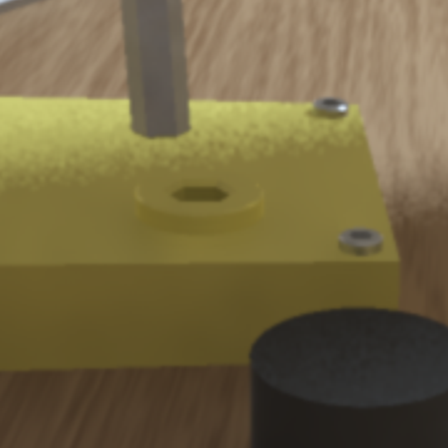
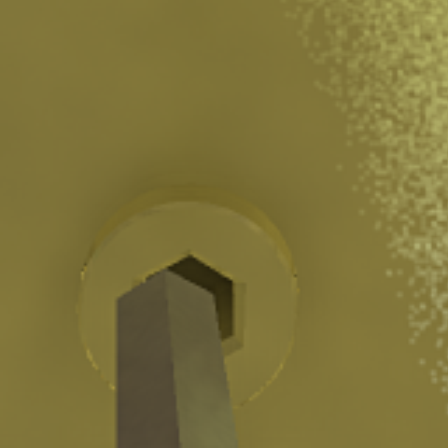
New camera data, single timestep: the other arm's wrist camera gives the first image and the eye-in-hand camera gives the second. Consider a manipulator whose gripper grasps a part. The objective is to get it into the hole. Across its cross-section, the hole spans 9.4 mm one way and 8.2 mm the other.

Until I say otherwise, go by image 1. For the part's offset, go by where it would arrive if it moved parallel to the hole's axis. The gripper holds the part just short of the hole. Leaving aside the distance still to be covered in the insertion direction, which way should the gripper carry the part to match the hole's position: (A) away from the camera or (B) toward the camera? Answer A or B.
A
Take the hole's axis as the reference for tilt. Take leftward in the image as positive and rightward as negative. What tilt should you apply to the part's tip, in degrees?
2°
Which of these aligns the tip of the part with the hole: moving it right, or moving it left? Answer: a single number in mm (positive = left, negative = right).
-5
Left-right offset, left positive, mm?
5 mm
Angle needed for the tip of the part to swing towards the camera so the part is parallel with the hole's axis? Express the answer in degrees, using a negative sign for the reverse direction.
-6
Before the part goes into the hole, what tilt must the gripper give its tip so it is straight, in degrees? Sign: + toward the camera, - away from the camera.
-6°
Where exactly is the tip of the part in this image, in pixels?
(161, 133)
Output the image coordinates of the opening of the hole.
(199, 190)
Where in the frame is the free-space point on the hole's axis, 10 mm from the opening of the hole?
(198, 131)
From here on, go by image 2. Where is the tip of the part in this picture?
(164, 321)
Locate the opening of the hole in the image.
(188, 313)
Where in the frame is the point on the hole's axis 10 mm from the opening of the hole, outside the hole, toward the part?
(183, 387)
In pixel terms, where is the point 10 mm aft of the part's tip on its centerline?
(170, 400)
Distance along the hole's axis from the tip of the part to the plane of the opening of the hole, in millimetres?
10 mm
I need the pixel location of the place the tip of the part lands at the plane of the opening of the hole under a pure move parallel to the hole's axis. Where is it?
(170, 251)
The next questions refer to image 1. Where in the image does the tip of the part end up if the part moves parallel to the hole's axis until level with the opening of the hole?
(163, 194)
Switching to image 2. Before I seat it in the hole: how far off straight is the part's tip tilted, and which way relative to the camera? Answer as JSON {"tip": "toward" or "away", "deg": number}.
{"tip": "away", "deg": 3}
